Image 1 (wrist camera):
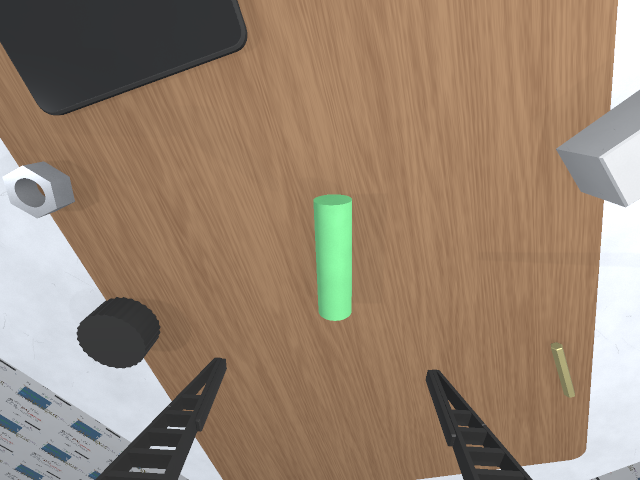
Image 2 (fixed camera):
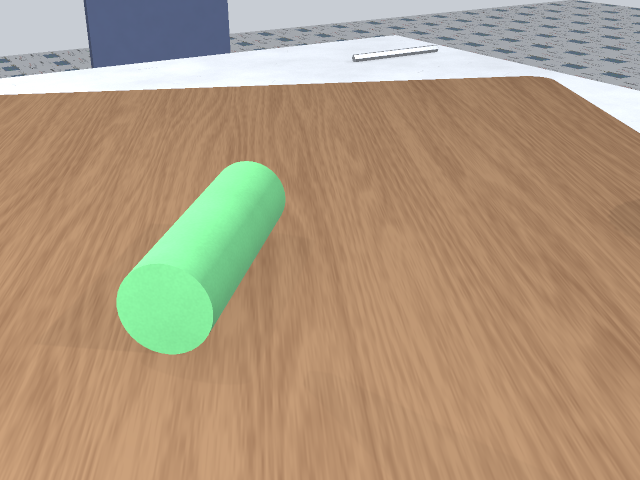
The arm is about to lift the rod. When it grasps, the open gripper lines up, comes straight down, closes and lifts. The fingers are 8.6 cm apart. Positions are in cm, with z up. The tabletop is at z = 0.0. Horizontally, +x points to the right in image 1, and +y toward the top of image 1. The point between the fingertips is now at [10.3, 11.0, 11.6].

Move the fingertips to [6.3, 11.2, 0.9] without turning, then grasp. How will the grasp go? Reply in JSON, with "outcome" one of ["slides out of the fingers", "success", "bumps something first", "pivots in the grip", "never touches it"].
{"outcome": "bumps something first"}

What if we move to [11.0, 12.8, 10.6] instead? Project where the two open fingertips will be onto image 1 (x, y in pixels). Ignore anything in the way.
[246, 314] and [443, 325]

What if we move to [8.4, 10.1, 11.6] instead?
[186, 376] and [380, 386]

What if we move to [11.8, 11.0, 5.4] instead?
[283, 287] and [424, 294]

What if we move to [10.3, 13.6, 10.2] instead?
[229, 294] and [425, 304]

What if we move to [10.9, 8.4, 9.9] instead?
[255, 376] and [422, 385]

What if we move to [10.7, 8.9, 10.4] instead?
[247, 378] and [423, 388]

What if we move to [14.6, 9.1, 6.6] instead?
[327, 326] and [472, 333]

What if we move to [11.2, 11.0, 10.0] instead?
[256, 339] and [437, 349]
